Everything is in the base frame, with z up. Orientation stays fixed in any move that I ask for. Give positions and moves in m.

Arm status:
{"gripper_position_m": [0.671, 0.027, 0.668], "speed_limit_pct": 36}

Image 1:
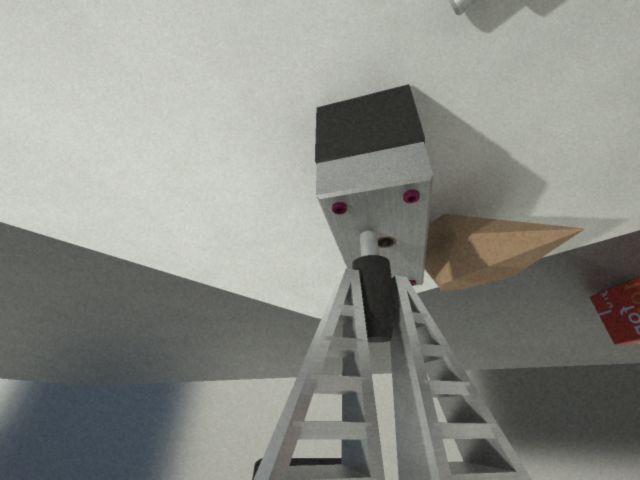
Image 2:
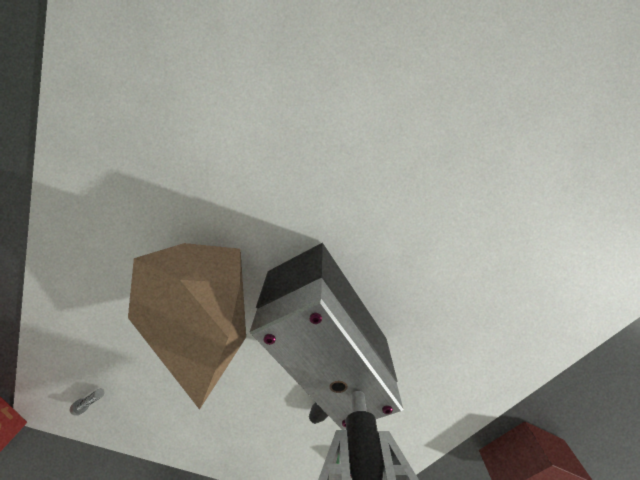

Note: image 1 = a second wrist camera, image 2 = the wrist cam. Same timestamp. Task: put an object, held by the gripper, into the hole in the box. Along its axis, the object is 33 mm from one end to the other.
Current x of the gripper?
0.671
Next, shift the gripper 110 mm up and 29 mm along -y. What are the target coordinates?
[0.671, -0.002, 0.778]
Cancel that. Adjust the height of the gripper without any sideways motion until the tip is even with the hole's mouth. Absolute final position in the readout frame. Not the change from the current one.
[0.671, 0.027, 0.668]
